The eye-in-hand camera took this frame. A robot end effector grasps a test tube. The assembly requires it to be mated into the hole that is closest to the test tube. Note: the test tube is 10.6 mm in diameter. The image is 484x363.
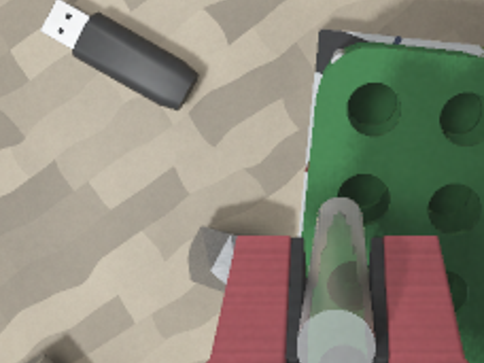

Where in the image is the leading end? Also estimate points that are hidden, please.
x=339, y=218

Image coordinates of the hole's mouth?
x=363, y=199

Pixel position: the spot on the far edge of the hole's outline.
x=364, y=225

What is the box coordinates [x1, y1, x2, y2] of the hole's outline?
[336, 173, 390, 225]

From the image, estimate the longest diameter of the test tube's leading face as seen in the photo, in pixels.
41 px

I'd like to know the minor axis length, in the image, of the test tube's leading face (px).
40 px

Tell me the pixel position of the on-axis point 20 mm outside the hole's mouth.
x=365, y=223

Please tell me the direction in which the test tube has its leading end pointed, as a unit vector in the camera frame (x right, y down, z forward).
[0.01, -0.11, 0.99]

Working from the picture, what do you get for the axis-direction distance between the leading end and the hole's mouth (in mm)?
23.2 mm

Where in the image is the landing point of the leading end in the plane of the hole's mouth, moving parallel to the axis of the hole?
x=340, y=191

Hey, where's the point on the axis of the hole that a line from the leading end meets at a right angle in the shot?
x=366, y=227

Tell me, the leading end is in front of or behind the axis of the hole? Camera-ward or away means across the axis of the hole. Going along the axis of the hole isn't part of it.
In front

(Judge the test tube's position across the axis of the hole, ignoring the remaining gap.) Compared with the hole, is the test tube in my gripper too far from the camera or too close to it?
It's too close to the camera.

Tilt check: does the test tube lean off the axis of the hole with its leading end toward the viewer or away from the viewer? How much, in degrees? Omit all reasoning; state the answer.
Away, 3°
